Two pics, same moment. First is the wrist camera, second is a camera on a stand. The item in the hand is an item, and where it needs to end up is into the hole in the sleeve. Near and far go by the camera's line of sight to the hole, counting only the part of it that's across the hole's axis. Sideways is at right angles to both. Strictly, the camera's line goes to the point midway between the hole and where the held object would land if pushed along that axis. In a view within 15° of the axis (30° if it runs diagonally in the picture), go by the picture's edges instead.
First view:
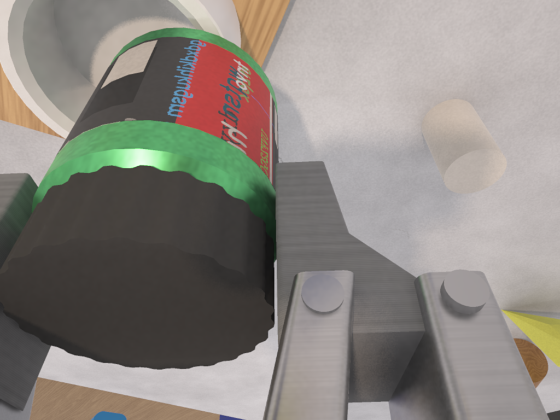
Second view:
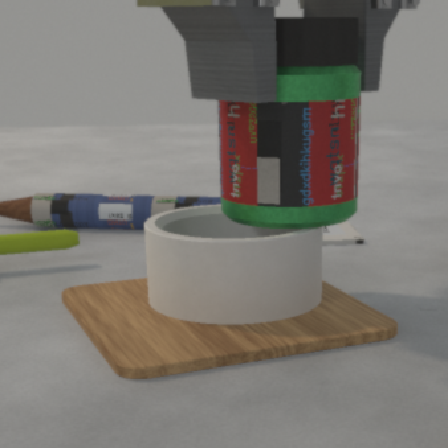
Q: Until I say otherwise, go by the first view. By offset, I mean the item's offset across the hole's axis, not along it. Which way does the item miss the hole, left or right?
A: right
